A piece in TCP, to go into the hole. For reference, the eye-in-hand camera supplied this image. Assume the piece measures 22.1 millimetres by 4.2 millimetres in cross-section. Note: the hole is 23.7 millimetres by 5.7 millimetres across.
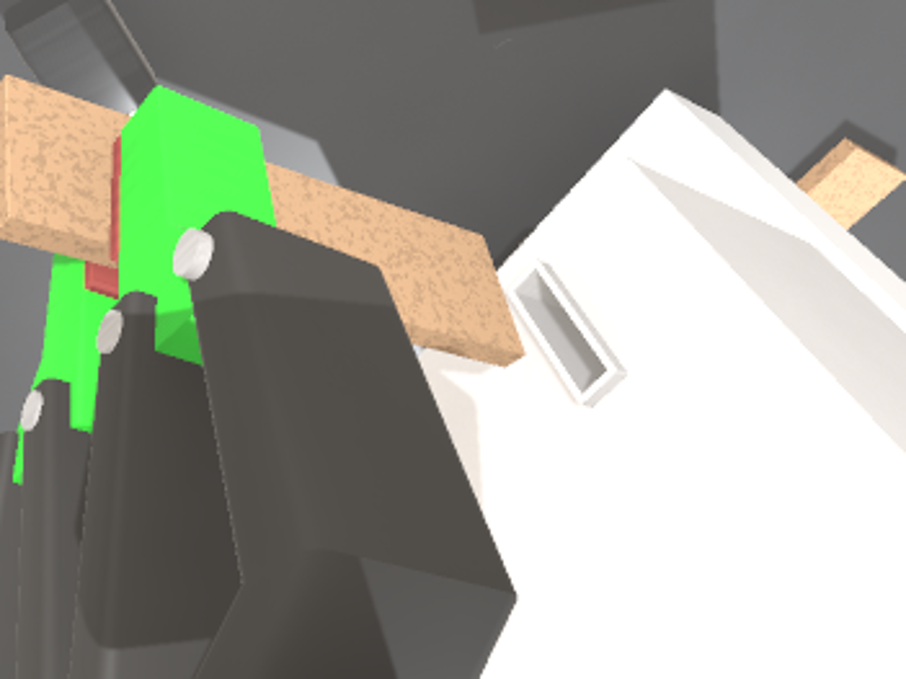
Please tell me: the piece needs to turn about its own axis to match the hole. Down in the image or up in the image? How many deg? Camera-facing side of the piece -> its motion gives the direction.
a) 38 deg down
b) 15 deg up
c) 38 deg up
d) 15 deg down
b
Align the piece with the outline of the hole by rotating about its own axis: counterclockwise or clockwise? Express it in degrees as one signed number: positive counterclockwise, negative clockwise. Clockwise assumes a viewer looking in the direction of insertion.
15
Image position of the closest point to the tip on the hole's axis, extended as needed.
(494, 306)
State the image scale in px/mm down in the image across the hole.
6.1
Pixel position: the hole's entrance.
(557, 328)
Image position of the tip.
(494, 299)
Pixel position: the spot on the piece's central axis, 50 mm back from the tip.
(240, 223)
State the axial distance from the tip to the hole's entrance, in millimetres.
14.3 mm
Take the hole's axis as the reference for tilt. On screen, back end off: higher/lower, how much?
Lower, 2°
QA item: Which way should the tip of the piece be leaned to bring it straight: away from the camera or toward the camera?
The tip should be leaned 3° toward the camera.
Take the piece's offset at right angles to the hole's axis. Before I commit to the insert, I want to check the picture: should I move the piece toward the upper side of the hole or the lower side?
Move it toward the lower side in the picture.
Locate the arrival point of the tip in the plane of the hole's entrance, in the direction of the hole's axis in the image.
(557, 321)
